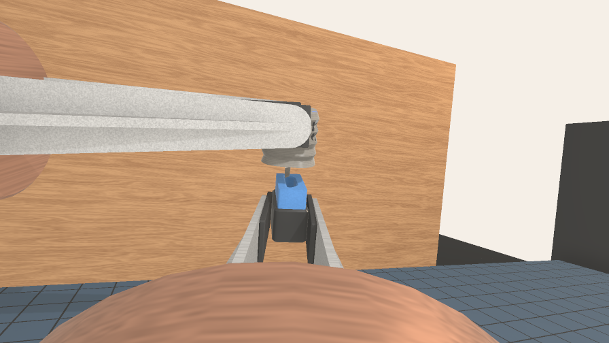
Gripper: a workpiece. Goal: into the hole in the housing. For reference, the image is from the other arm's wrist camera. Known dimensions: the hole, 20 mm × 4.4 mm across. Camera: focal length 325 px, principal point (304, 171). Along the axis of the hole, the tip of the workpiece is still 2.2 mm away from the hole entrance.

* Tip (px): (287, 173)
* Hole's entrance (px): (290, 180)
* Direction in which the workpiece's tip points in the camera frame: [-0.09, 0.96, 0.28]
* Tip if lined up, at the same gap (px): (290, 176)
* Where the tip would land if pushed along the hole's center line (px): (287, 177)

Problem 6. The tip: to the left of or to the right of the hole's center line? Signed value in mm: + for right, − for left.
-1.6

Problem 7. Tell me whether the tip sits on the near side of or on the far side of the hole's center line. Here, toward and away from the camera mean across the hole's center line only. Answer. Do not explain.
Far side

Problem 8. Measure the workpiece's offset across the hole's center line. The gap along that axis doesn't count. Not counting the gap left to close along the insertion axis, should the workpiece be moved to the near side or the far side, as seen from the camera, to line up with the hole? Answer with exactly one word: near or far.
near

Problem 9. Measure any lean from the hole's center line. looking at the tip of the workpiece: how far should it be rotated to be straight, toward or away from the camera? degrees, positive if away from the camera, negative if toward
-2.8°
